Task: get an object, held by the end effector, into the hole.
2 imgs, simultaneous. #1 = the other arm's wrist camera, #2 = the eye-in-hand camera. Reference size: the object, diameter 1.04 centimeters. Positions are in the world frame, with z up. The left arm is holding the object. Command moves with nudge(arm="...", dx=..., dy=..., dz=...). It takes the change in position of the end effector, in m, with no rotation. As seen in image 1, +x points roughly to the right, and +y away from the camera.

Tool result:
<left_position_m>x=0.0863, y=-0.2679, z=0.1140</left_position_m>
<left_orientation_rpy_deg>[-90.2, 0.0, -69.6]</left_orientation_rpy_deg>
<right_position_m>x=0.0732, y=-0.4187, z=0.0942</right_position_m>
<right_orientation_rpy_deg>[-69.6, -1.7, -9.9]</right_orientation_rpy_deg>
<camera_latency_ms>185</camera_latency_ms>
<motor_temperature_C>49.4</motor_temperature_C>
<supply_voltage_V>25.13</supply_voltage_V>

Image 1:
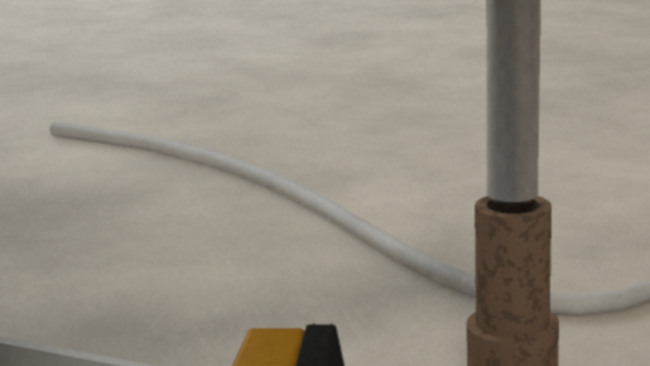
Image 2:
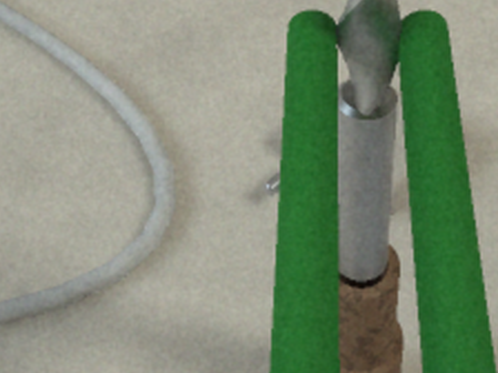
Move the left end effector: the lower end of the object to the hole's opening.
nudge(arm="left", dx=0.0002, dy=0.0001, dz=-0.0014)
